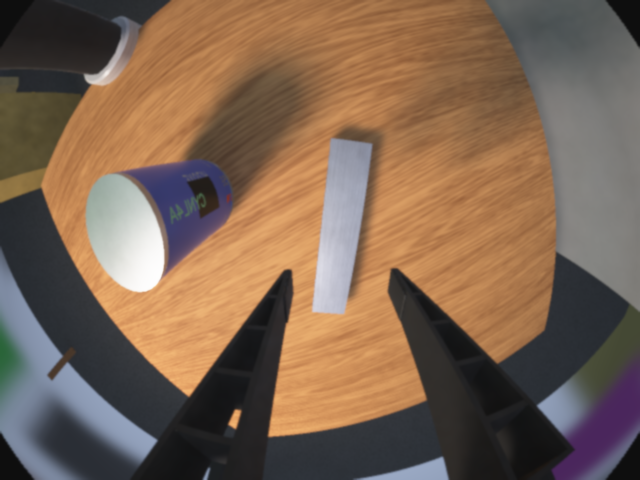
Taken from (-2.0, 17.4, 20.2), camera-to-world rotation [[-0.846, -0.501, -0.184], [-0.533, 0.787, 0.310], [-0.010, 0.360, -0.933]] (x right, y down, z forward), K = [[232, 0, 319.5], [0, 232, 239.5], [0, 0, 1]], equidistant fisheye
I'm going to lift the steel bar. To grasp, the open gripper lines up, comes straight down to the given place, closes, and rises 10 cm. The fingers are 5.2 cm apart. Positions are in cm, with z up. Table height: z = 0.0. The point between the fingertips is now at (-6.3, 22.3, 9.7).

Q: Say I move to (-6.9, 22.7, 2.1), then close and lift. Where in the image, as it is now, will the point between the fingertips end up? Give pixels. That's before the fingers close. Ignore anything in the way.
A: (337, 240)

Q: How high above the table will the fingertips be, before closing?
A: 2.1 cm

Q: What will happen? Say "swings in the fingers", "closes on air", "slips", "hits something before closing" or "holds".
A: closes on air

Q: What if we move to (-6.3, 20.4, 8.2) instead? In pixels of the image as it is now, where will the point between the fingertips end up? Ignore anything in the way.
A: (358, 243)

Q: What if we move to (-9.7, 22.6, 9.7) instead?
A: (384, 310)

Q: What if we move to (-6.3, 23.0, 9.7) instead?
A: (334, 290)

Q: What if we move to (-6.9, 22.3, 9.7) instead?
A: (350, 286)

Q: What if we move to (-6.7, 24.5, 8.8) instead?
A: (324, 303)

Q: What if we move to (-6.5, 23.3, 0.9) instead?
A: (329, 239)

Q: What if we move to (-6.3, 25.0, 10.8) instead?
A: (314, 327)

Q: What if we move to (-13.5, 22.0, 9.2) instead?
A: (429, 320)
